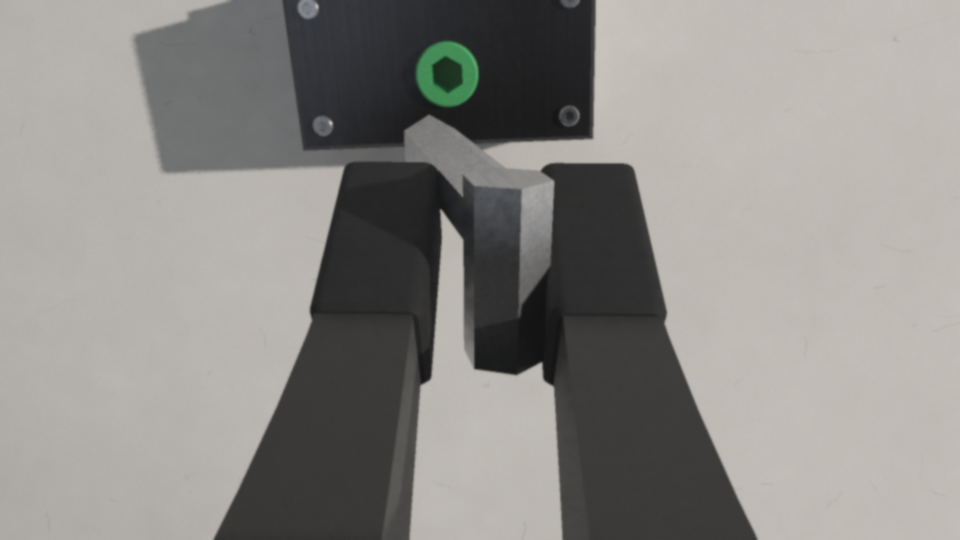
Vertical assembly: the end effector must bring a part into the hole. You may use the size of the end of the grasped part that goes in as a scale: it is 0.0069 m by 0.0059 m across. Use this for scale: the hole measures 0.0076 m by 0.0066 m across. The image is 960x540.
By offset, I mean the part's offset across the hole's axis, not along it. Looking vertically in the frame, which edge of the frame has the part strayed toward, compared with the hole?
The bottom edge
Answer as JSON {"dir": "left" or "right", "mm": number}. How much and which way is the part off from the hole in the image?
{"dir": "right", "mm": 1.8}
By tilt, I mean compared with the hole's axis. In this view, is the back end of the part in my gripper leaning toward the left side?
No
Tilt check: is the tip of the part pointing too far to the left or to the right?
left
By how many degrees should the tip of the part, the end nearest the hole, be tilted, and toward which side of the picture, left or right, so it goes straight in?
15° to the right
